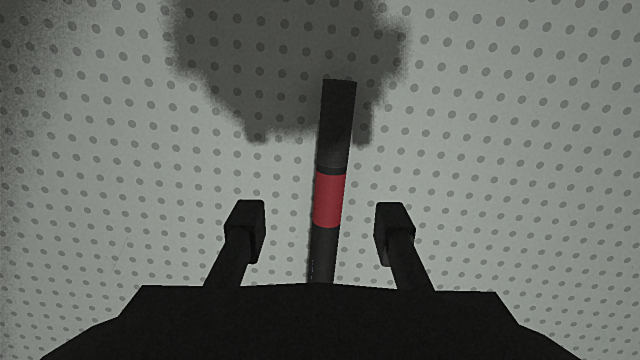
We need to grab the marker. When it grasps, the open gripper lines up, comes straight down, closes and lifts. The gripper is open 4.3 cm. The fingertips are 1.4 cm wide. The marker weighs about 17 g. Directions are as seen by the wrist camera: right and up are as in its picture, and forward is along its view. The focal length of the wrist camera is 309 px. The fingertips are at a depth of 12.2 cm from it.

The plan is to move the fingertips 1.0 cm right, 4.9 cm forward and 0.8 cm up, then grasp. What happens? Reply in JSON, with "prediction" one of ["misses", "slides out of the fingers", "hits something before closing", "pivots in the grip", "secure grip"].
{"prediction": "secure grip"}

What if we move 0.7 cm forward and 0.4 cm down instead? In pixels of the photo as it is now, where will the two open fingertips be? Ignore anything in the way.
(268, 226) and (371, 228)

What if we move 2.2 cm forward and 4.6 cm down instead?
(273, 309) and (366, 311)
